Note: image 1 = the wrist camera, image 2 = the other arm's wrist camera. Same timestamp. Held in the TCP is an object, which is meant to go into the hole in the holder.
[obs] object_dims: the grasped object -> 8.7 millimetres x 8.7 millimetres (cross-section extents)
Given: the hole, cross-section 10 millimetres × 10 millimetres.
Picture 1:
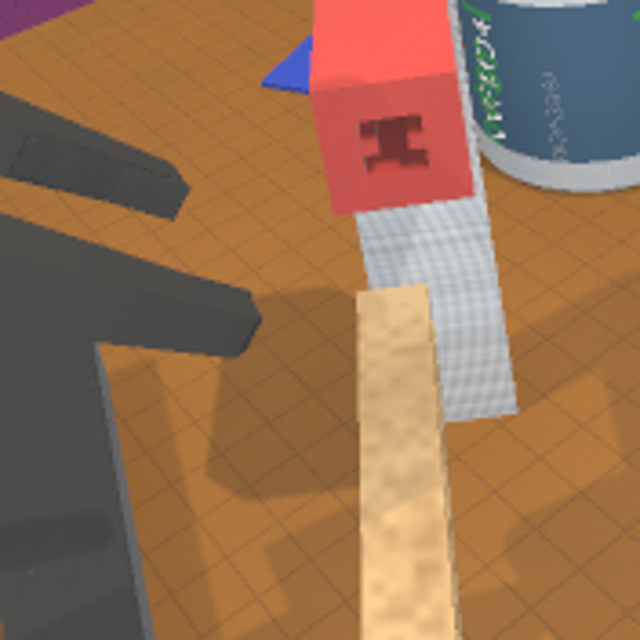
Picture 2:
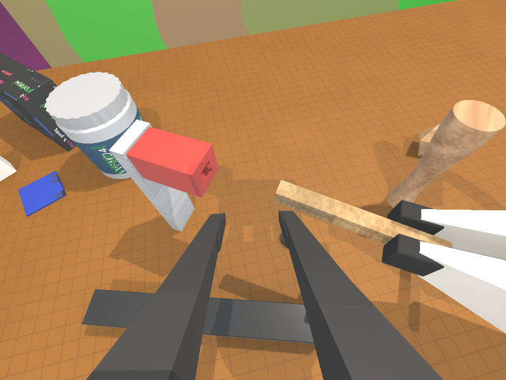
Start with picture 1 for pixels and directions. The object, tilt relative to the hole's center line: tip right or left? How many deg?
Left, 0.5°
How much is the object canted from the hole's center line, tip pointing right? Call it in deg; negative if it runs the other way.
-0.5
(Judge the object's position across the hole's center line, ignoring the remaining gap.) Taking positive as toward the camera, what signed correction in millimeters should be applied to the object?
-3 mm
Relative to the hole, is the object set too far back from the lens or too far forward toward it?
Too far forward toward the lens, 3 mm.
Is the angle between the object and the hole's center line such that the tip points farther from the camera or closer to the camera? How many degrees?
Closer, 6.4°
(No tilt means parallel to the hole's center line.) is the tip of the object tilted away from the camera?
no
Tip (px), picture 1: (397, 313)
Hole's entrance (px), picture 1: (393, 145)
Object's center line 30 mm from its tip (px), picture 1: (408, 533)
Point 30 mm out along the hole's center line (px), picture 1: (399, 269)
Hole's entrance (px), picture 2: (206, 171)
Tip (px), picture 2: (277, 190)
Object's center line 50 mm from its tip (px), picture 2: (371, 225)
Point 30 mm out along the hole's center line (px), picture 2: (255, 186)
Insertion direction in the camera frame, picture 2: [-0.93, -0.29, 0.23]
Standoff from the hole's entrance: 42 mm
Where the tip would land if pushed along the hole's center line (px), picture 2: (205, 168)
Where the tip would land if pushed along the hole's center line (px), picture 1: (389, 129)
